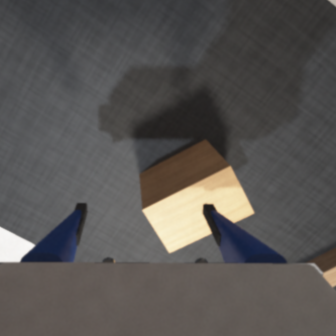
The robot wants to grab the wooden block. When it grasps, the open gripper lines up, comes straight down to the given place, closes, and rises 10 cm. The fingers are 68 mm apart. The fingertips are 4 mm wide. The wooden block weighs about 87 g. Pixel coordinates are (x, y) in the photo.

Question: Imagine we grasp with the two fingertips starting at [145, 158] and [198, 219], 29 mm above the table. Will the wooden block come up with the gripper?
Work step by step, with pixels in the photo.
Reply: Way in: clear.
The fingers overlap it by 27 mm from their tips.
Width at the pads: 41 mm
Once gripped, the pads press on it about 10° from head-on.
Weight: about 87 g
Center of mass: [189, 191], 9 mm horizontally from the middle of where it's gripped
The pads can hold that.
Answer: Yes.
